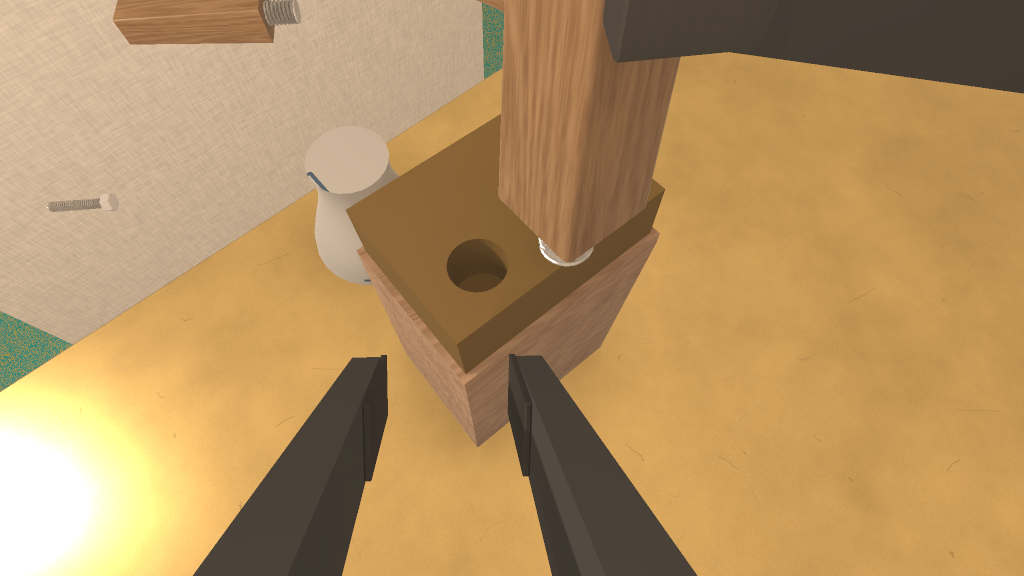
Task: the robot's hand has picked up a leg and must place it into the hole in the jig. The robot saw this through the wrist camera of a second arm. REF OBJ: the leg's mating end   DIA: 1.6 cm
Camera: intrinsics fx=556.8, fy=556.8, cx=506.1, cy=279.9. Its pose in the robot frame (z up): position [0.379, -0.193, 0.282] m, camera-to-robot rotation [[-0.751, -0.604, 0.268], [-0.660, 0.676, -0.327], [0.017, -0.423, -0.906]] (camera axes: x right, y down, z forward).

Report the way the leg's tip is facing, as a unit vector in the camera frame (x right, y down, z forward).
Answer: [0.02, 0.49, 0.87]

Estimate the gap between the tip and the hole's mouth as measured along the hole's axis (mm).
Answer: 0.2

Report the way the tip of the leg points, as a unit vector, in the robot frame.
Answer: [-0.08, 0.03, -1.00]

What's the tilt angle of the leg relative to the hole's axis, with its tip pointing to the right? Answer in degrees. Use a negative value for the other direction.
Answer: -1

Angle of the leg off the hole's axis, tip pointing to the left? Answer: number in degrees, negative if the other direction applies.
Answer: 1

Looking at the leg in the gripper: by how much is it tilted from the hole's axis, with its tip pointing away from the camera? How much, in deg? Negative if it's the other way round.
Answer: -1

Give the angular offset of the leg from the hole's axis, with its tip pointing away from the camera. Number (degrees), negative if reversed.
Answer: -1

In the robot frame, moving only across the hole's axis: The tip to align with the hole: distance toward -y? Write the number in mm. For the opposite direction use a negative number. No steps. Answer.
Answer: -21.2

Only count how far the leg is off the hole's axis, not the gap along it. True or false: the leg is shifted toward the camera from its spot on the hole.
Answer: False

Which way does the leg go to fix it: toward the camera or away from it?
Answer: Toward the camera, 6.2 mm.

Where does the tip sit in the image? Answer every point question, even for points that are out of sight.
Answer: (565, 243)

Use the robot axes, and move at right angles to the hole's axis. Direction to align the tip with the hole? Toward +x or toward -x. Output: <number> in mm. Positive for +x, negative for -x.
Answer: 14.6

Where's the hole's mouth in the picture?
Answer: (477, 264)

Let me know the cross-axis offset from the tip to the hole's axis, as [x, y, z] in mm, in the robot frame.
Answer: [14.6, 21.2, -0.9]

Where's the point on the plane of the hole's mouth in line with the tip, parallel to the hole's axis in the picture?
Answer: (565, 244)

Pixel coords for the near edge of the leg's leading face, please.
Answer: (567, 265)

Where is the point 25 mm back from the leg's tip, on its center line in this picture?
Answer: (573, 188)
